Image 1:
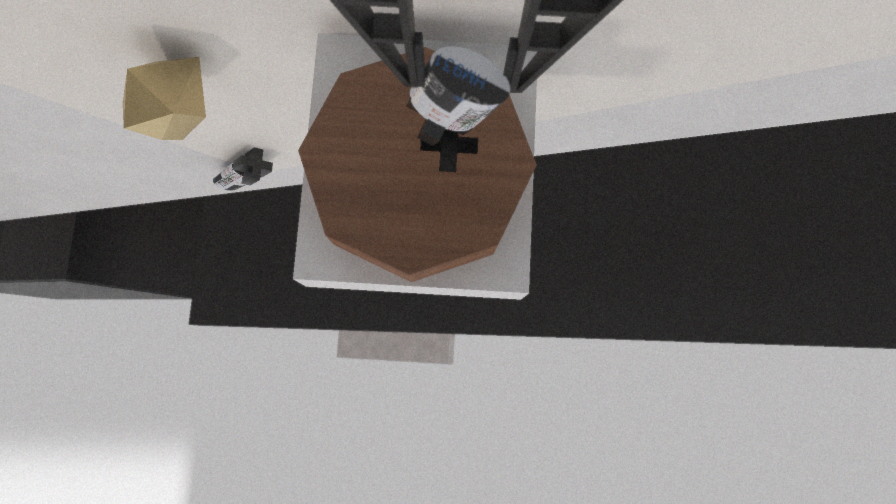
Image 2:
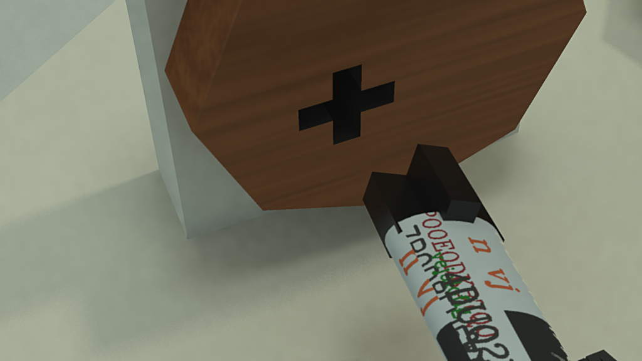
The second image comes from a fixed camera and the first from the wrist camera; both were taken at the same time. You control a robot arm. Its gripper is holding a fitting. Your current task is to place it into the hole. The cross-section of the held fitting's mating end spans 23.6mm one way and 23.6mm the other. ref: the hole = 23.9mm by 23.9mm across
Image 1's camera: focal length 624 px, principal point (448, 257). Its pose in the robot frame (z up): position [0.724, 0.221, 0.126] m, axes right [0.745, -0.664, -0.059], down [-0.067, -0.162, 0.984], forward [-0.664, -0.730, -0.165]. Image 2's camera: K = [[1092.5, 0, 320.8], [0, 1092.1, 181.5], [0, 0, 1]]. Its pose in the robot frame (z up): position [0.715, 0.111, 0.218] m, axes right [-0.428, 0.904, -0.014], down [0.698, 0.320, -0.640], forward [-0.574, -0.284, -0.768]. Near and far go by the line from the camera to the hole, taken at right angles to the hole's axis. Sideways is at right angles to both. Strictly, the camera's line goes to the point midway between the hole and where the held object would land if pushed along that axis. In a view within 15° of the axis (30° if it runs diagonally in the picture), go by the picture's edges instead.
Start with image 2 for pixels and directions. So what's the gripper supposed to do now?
Tilt the fitting's rear end 16.3° farther from the camera, pivoting on its leading end. Roll it 21.1° counterclockwise, as seen from its rear end. Shift the fitting 3.7 mm left and 3.7 mm closer to the camera. Then slide it straight in.
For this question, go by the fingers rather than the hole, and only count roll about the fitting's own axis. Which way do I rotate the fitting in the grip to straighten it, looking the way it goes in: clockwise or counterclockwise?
counterclockwise
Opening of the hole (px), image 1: (449, 144)
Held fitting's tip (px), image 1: (438, 113)
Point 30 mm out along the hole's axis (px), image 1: (450, 116)
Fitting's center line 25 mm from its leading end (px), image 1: (446, 103)
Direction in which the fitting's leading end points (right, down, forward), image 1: [-0.13, -0.10, 0.99]
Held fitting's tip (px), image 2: (415, 188)
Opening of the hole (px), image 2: (347, 106)
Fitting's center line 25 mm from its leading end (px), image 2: (453, 258)
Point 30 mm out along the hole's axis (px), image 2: (401, 199)
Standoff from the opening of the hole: 26.8 mm
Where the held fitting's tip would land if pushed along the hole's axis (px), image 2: (365, 106)
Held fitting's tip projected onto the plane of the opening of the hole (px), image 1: (438, 138)
